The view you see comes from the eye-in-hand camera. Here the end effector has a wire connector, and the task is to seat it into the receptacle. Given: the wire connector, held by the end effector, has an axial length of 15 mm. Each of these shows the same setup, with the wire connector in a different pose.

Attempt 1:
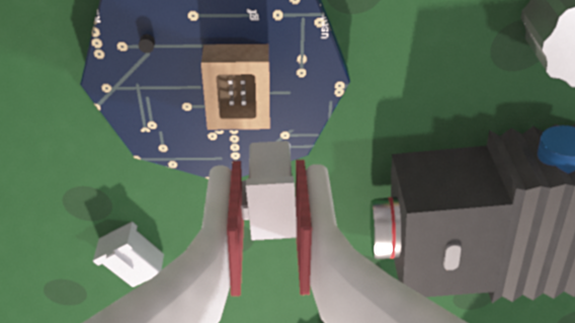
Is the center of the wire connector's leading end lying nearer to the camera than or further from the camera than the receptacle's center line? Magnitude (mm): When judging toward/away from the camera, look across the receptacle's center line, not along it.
further, 6.3 mm
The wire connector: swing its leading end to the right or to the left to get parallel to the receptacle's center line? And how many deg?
left, 0.1°
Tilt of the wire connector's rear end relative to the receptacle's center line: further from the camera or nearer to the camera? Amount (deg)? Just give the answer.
nearer, 5.9°
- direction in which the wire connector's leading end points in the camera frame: [-0.02, -0.58, 0.82]

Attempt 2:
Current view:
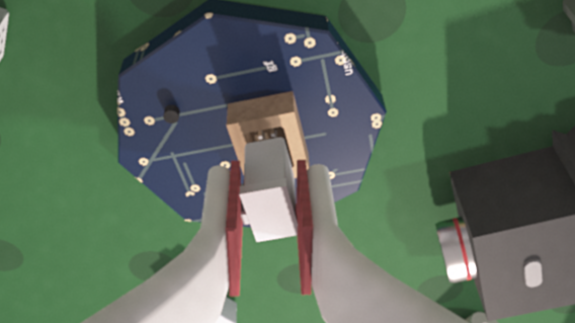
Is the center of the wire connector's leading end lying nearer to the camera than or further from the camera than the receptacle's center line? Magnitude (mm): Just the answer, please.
0.0 mm
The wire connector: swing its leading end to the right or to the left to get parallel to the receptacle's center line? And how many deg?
right, 0.1°
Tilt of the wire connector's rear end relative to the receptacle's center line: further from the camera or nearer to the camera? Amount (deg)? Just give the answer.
0.0°
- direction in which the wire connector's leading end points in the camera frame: [-0.02, -0.66, 0.75]

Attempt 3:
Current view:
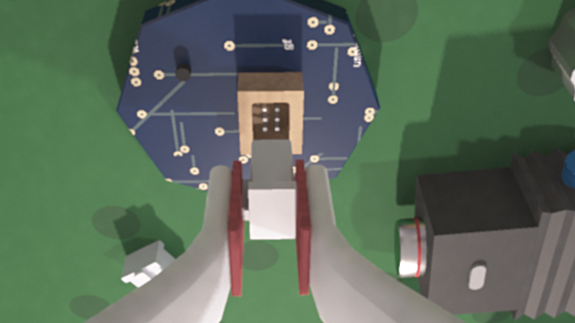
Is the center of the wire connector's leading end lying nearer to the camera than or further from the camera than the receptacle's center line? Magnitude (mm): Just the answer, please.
0.0 mm
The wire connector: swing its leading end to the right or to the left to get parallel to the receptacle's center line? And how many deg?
0.0°
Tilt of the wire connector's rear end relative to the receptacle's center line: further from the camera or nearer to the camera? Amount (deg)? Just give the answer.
0.0°
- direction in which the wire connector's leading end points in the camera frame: [-0.02, -0.66, 0.75]

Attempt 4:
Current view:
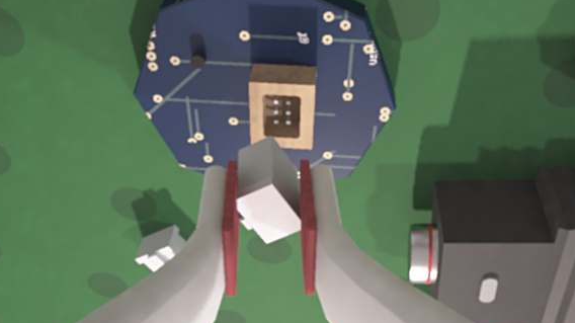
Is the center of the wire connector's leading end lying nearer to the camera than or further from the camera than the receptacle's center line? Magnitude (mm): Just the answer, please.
further, 1.5 mm
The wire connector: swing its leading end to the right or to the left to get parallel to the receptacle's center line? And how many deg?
right, 6.5°
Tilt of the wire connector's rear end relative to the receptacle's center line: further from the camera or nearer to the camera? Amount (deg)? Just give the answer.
nearer, 1.1°
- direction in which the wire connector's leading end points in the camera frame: [-0.02, -0.66, 0.75]

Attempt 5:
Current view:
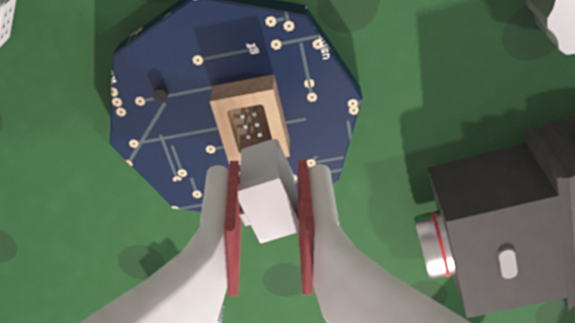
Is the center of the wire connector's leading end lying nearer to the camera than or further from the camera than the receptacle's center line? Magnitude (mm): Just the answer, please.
further, 0.8 mm
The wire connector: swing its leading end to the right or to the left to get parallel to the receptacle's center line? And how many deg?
right, 2.2°
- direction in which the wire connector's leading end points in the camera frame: [-0.03, -0.57, 0.82]

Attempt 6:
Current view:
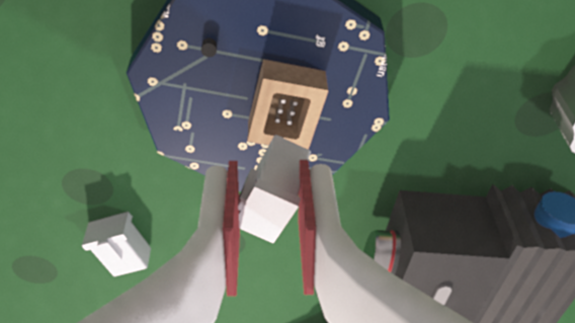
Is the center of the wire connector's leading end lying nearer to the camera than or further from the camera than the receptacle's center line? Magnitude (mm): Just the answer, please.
further, 1.1 mm
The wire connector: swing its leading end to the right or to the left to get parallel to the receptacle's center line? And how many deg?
left, 14.4°
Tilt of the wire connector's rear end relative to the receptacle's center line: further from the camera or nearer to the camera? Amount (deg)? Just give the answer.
further, 3.0°
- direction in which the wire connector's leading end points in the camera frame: [0.23, -0.70, 0.68]

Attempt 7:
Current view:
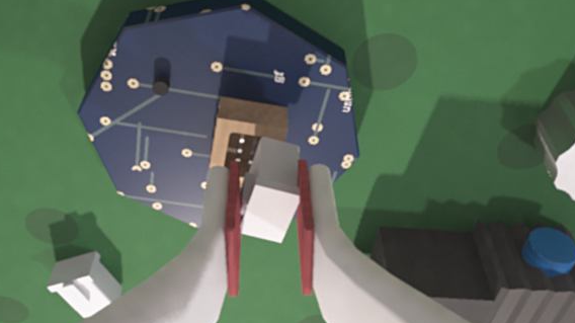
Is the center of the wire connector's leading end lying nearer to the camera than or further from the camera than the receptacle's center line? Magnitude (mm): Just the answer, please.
further, 0.4 mm
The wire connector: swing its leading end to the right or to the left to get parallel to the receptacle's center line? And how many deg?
left, 2.9°
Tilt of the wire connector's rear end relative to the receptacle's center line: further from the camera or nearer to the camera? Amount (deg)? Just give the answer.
0.0°
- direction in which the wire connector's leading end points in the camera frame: [0.05, -0.66, 0.75]

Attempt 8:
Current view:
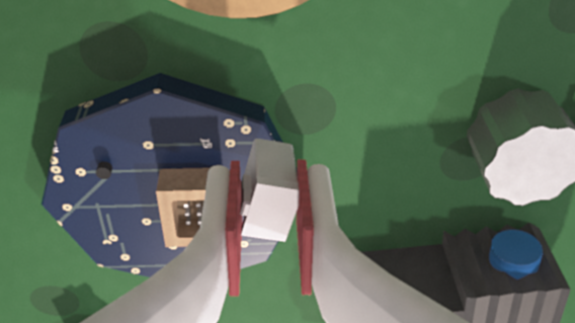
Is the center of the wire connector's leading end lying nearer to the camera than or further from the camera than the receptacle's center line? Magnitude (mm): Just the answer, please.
nearer, 16.2 mm
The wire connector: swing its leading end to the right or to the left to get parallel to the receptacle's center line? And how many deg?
right, 1.5°
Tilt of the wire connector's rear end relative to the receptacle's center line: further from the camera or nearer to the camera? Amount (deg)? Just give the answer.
nearer, 1.9°
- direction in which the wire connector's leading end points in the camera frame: [-0.07, -0.62, 0.78]
